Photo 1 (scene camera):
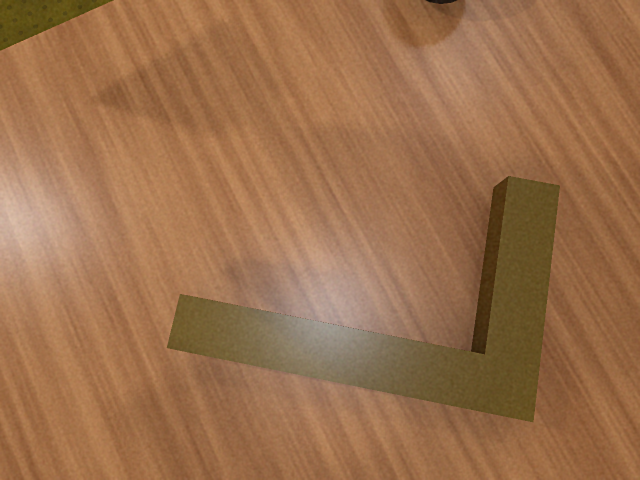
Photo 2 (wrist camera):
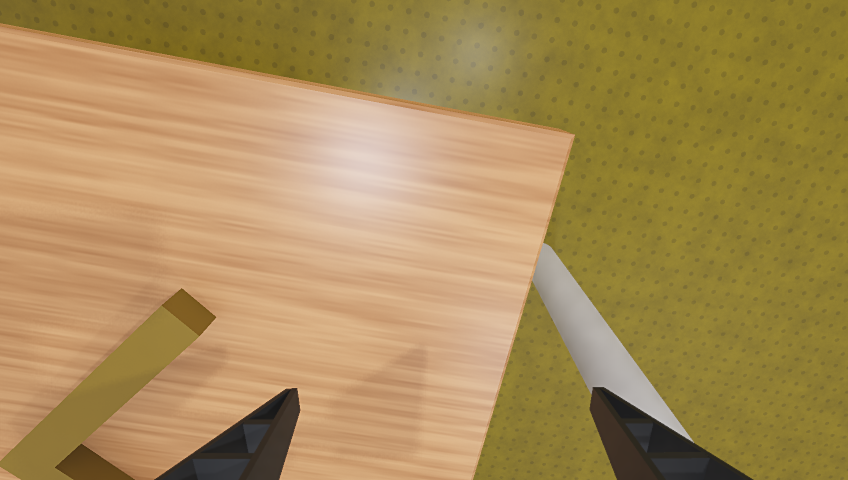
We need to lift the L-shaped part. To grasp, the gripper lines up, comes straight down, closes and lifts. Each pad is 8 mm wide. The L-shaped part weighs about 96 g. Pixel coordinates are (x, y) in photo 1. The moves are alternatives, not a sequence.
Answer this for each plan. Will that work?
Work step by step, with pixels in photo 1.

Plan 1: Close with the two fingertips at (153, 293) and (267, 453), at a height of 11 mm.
Way in: clear.
The fingers overlap it by 8 mm from their tips.
They meet a corner or a slope.
That's too steep for friction to hold.
Answer: No.

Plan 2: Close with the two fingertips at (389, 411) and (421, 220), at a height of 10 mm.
Way in: clear.
The fingers overlap it by 8 mm from their tips.
Width at the pads: 23 mm
Once gripped, the pads press on it head-on.
Weight: about 96 g
Center of mass: (407, 325), 16 mm horizontally from the middle of where it's gripped
The pads can hold that.
Answer: Yes.

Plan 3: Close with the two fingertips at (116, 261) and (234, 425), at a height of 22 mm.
Way in: clear.
Between the pads: nothing. They close 3 mm short of it.
Answer: No.
